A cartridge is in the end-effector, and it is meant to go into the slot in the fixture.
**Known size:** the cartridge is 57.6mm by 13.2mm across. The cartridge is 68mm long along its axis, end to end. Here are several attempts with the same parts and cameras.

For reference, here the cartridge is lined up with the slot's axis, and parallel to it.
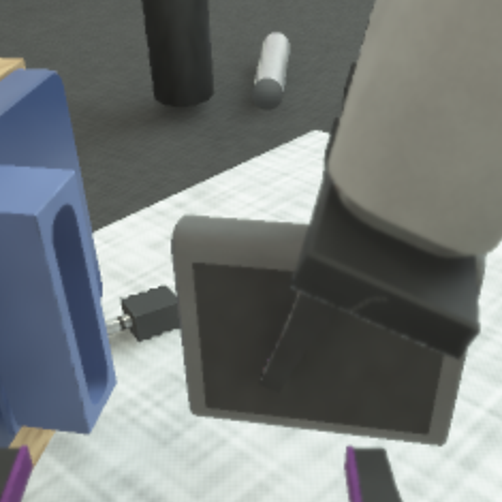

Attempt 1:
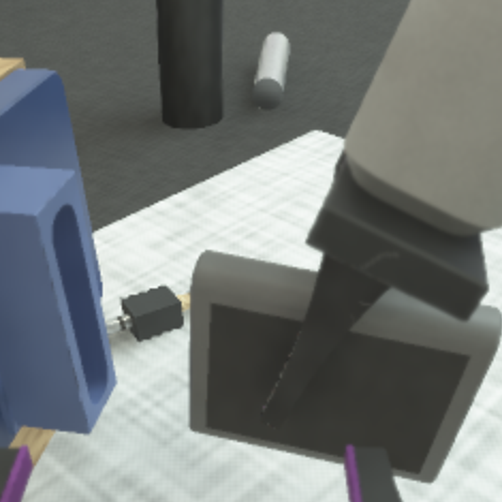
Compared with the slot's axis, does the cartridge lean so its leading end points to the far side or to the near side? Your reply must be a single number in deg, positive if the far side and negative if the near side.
-4.1
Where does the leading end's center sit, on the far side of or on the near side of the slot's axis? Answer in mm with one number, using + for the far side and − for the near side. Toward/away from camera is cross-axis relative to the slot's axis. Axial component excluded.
0.0
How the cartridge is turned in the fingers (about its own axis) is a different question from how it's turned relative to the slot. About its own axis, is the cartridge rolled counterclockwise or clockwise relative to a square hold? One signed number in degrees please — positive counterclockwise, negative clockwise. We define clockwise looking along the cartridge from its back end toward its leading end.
15.2
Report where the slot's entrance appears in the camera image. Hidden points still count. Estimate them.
(83, 312)

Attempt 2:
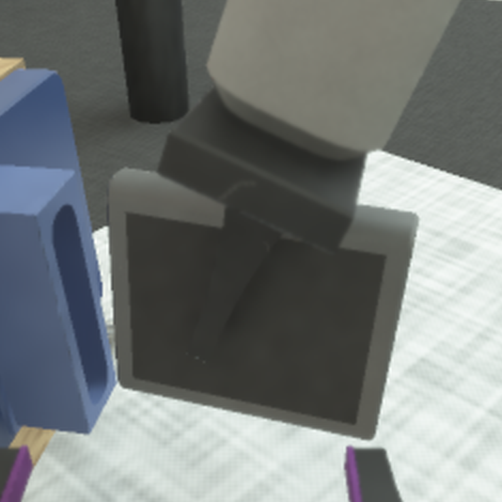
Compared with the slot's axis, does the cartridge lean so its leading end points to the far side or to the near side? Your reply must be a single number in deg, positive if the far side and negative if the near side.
1.7
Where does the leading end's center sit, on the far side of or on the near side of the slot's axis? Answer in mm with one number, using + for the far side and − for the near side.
-5.3
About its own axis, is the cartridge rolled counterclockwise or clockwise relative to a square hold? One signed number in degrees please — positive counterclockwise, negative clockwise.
-3.1
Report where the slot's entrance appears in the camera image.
(83, 312)

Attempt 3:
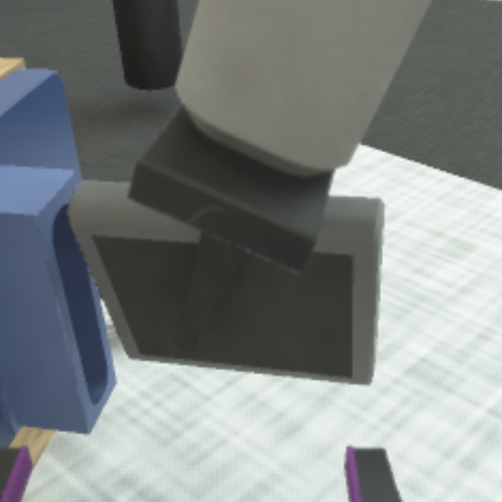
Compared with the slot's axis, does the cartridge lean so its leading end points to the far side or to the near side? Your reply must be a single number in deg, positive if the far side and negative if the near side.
2.4
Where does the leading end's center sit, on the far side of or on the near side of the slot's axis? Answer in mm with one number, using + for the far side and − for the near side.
-1.7
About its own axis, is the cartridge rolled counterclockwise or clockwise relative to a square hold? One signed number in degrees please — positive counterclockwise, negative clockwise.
15.5
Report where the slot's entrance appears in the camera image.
(83, 312)

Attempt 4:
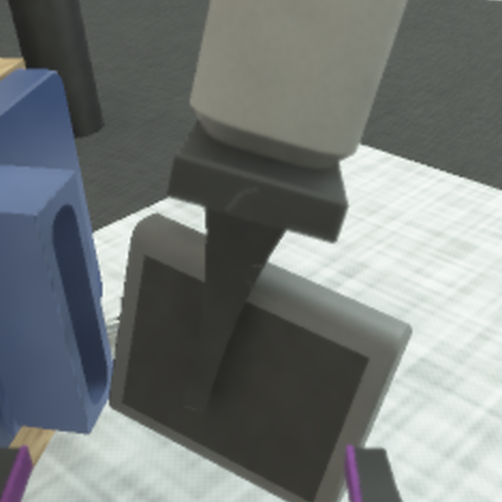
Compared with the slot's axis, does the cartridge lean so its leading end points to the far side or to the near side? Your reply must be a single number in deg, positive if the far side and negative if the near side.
7.7
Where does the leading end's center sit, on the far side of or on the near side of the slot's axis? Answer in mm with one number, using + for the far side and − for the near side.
3.2
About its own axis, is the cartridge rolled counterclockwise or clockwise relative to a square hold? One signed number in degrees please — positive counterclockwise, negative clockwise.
4.5
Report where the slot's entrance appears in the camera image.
(83, 312)

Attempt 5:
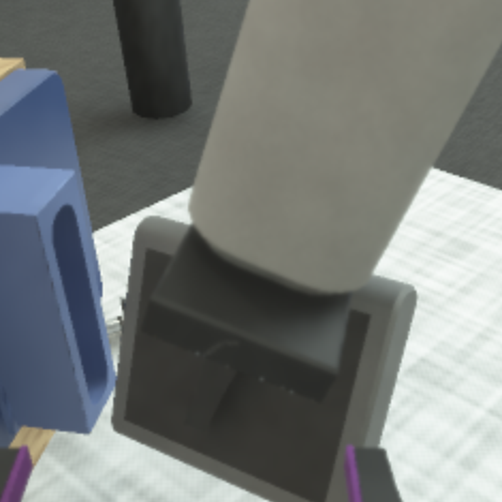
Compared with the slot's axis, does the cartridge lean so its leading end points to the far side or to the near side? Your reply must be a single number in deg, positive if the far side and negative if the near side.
17.6
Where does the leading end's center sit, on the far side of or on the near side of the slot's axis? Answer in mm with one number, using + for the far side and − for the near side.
0.9
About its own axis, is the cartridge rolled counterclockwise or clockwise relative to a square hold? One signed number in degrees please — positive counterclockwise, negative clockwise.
-25.0
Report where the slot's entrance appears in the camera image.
(83, 312)

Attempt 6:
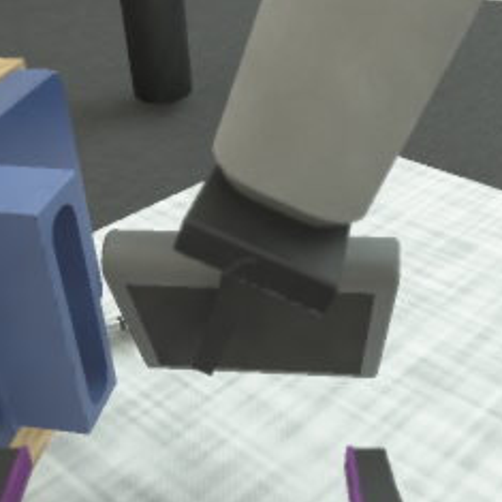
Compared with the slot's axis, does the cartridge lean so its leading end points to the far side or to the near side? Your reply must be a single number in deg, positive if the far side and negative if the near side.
-4.7
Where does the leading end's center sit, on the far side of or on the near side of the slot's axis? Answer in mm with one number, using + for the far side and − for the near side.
7.5
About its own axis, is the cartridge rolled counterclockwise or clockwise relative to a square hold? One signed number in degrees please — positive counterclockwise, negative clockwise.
25.5
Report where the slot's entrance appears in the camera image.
(83, 312)

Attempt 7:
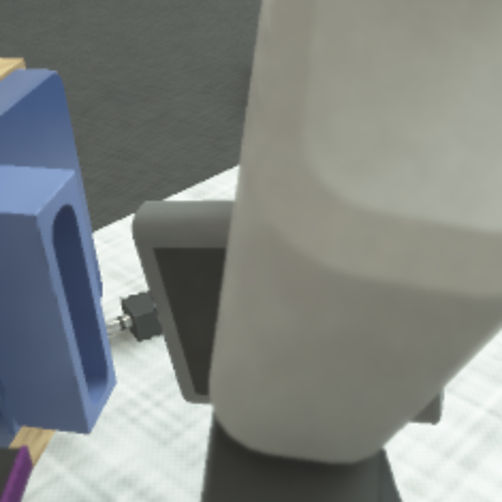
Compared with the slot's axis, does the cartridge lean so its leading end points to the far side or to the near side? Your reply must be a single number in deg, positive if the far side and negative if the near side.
9.4
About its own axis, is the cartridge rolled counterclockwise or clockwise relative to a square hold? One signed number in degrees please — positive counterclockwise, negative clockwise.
-24.9
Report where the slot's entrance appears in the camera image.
(83, 312)
